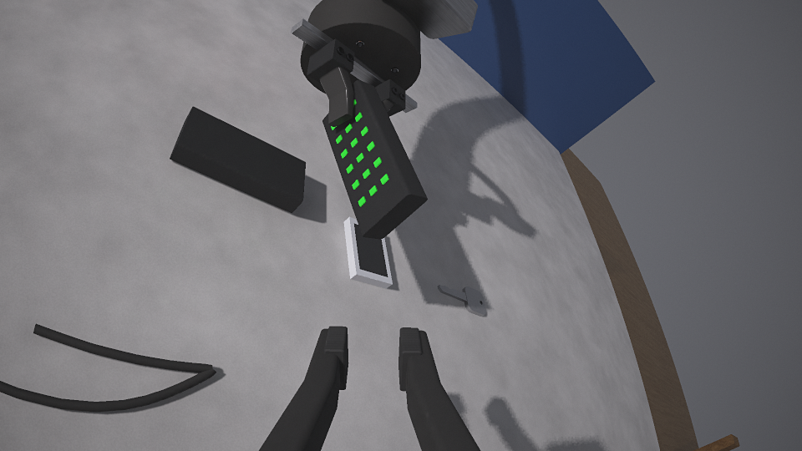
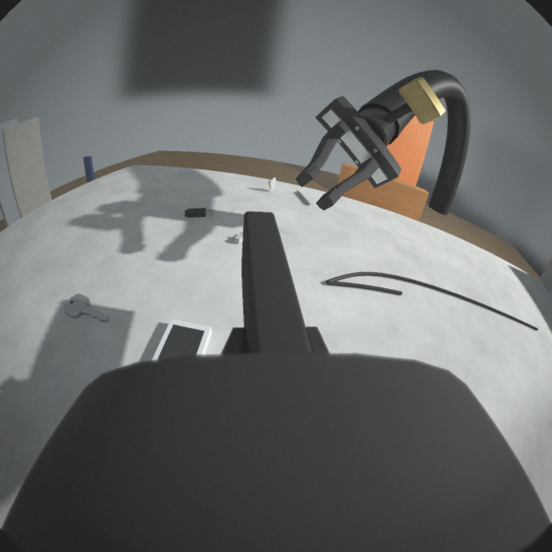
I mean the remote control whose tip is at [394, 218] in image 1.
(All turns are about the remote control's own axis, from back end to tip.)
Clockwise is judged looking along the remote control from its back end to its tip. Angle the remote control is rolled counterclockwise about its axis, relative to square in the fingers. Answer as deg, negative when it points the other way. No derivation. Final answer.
-8

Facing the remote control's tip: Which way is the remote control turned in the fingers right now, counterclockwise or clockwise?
counterclockwise

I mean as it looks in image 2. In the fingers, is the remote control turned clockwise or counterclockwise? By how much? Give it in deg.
clockwise, 8°
